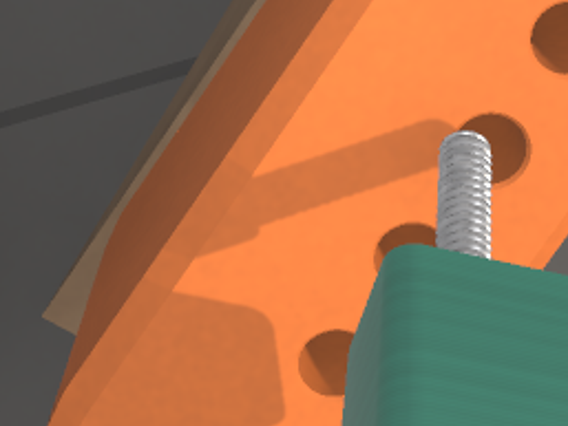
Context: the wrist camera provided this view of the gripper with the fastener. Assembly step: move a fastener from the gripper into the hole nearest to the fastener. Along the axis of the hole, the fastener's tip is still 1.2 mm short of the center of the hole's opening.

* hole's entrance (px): (489, 151)
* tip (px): (465, 148)
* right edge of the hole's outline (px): (526, 142)
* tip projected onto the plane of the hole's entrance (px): (463, 139)
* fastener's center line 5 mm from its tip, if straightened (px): (473, 187)
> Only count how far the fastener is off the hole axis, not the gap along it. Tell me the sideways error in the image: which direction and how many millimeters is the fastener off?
Left, 1 mm
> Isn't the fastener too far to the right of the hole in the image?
No
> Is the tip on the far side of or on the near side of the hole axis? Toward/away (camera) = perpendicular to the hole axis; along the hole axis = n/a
near side
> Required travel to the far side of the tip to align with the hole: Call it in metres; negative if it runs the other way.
+0.001
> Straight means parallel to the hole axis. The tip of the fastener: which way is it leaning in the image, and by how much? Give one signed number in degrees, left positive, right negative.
-10°
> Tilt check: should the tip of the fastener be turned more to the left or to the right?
left
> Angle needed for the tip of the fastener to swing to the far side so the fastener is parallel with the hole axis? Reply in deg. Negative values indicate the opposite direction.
+17
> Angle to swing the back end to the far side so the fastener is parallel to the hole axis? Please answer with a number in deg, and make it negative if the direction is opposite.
-17
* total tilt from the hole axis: 20°
